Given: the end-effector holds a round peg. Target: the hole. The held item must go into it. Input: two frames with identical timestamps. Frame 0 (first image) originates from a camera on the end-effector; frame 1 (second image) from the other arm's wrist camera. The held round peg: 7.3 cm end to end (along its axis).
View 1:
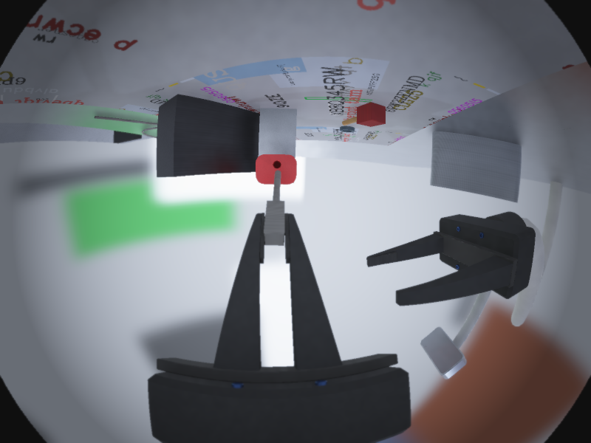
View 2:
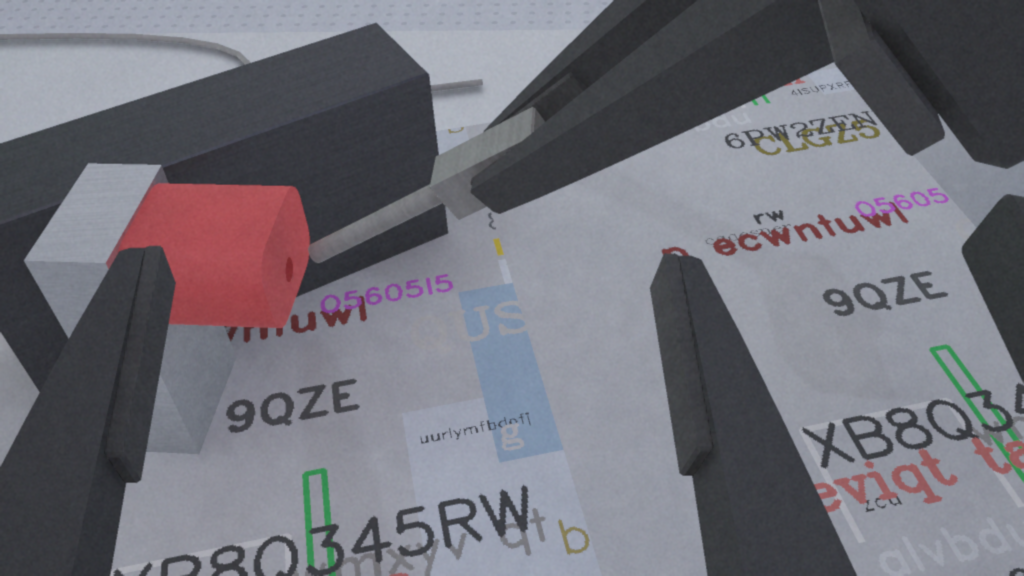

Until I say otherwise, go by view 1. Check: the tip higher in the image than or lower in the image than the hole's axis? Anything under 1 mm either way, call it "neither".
lower
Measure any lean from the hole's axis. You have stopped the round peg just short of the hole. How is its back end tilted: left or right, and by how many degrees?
Left, 2°
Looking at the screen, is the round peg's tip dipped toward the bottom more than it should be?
No
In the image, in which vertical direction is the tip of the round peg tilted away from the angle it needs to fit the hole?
Up
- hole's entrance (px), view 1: (277, 164)
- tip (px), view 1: (277, 172)
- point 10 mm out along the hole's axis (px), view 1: (276, 164)
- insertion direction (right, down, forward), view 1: [-0.08, -0.26, 0.96]
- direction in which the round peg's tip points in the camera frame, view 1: [-0.03, -0.72, 0.70]
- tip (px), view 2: (315, 253)
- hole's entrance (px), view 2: (290, 269)
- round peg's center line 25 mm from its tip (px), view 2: (387, 217)
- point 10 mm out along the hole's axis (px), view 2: (325, 270)
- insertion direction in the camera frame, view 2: [-1.00, -0.03, 0.09]
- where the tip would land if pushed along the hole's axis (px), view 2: (283, 252)
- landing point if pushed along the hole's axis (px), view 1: (277, 172)
